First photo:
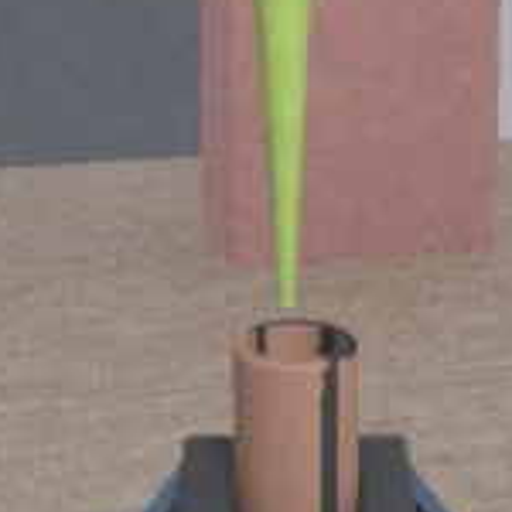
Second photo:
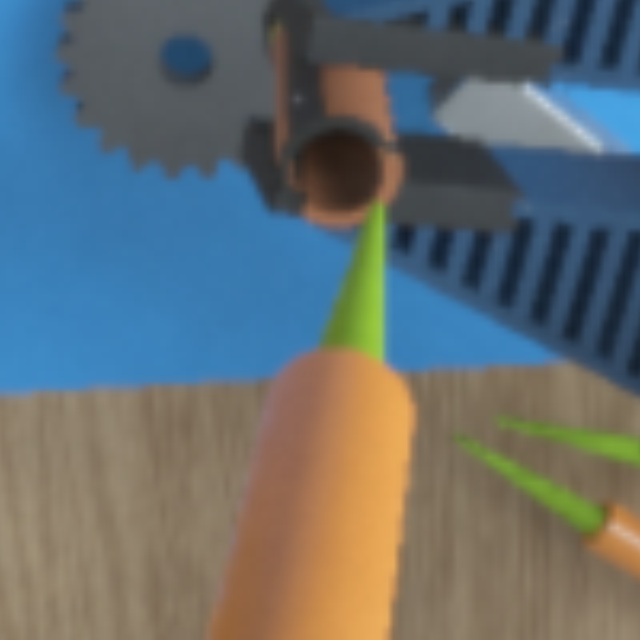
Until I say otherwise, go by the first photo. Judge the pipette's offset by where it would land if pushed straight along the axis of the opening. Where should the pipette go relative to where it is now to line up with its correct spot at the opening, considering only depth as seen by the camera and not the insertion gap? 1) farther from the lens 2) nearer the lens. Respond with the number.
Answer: 1

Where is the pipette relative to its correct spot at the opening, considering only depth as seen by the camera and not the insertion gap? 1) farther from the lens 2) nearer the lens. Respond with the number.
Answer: 2

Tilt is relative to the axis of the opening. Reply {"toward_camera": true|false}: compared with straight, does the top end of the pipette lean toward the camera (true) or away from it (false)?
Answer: {"toward_camera": false}

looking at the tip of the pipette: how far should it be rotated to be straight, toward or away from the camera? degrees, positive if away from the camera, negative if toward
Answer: +7.4°

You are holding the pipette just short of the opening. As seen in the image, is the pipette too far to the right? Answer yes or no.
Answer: No

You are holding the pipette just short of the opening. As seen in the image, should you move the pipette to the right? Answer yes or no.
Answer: Yes
